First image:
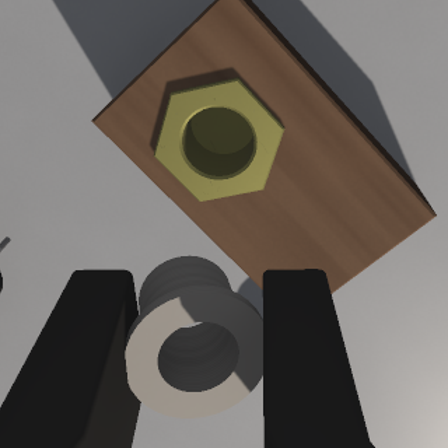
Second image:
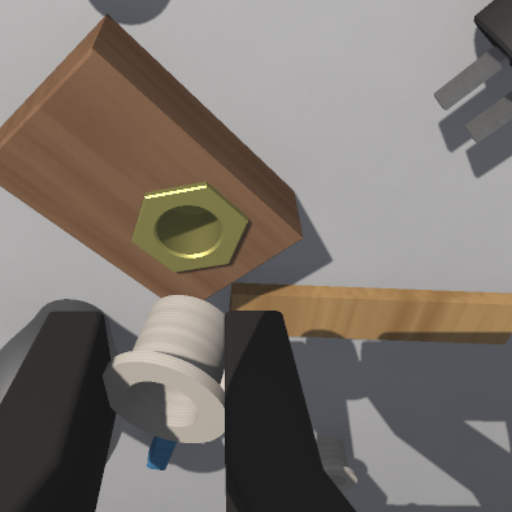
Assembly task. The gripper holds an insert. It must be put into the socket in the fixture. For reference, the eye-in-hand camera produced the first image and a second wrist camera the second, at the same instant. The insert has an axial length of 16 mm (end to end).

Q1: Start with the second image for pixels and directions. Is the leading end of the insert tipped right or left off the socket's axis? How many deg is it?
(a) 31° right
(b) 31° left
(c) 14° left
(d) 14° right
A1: d

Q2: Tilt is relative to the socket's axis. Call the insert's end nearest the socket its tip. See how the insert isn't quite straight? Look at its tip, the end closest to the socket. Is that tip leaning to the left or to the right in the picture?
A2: Right

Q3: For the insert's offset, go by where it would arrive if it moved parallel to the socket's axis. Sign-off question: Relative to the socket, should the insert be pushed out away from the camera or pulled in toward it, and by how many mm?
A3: Out away from the camera, 14.4 mm

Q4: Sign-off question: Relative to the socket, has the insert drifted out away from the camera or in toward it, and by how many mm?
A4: In toward the camera, 14.4 mm

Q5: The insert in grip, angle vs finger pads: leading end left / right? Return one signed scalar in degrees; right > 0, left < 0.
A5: 14

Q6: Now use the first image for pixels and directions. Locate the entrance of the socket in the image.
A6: (217, 143)

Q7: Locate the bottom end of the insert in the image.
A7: (185, 297)

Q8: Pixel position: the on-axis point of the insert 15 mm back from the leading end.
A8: (197, 353)

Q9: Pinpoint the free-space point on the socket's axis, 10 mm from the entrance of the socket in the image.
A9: (214, 157)

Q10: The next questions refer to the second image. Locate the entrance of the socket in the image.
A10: (188, 232)

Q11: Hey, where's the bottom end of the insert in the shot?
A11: (191, 325)

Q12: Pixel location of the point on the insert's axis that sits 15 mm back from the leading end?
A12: (164, 399)

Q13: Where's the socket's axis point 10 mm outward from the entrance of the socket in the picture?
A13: (187, 260)

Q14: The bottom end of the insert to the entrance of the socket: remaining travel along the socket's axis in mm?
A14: 41.2 mm

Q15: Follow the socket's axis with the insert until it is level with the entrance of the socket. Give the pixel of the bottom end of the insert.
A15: (196, 187)

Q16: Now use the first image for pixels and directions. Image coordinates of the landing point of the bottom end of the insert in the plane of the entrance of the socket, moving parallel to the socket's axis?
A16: (209, 201)
